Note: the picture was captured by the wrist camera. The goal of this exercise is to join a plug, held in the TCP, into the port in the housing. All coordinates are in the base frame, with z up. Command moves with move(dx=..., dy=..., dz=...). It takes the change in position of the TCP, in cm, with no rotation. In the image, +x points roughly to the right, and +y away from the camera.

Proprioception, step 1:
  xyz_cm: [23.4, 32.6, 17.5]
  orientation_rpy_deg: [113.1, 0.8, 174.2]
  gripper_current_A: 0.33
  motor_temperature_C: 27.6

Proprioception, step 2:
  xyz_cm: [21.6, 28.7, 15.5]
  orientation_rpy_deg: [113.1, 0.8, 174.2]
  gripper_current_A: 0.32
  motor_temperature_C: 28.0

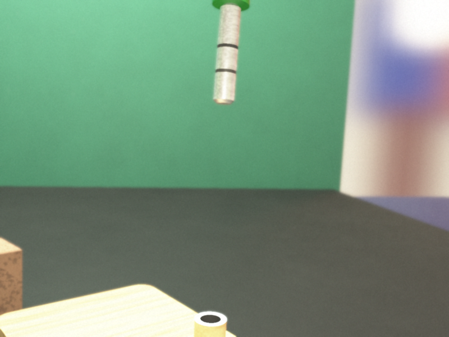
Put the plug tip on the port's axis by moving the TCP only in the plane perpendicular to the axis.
move(dx=-0.1, dy=-0.2, dz=0.0)
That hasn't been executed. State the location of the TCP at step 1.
[23.4, 32.6, 17.5]
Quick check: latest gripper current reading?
0.32 A
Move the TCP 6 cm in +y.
move(dx=0.0, dy=6.0, dz=0.0)
